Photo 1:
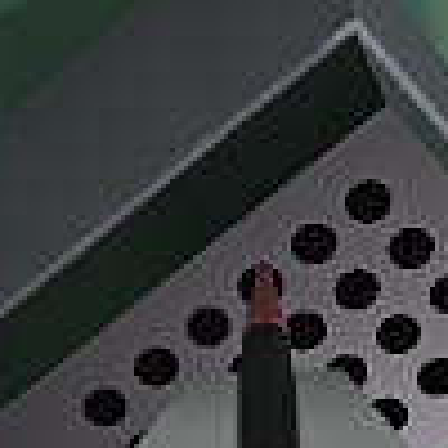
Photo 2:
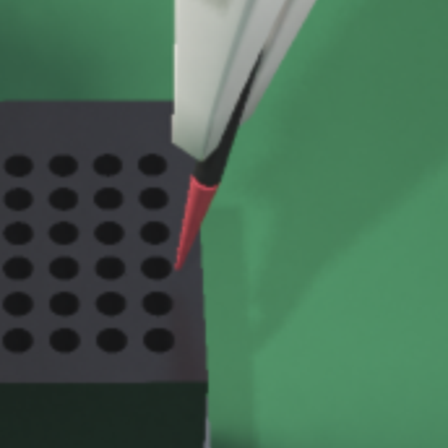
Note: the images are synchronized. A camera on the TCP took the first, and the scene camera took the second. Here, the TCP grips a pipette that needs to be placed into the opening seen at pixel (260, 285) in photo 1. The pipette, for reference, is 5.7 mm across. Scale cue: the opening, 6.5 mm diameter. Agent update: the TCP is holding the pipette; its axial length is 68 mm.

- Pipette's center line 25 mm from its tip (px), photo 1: [265, 329]
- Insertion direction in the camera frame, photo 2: [0.05, 0.68, 0.73]

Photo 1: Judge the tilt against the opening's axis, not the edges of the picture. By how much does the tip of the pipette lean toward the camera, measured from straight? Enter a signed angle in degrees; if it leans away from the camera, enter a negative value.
-9.1°

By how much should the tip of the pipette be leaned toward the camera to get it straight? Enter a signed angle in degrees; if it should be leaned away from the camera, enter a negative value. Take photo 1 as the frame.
9.1°

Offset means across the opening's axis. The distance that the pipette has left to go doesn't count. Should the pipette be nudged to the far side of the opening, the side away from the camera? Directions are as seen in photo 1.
Yes
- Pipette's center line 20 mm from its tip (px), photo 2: [197, 206]
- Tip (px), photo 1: [263, 263]
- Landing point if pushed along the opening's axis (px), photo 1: [261, 249]
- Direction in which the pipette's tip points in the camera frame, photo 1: [-0.01, -0.26, 0.96]
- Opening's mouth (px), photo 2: [156, 267]
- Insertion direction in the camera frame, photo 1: [-0.09, -0.40, 0.91]
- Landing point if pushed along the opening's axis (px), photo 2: [177, 281]
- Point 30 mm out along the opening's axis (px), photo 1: [283, 398]
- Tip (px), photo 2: [178, 267]
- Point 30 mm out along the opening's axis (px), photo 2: [159, 171]

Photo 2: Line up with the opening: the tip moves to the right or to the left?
Left

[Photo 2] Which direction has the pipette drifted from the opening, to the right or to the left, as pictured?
It has drifted to the right.
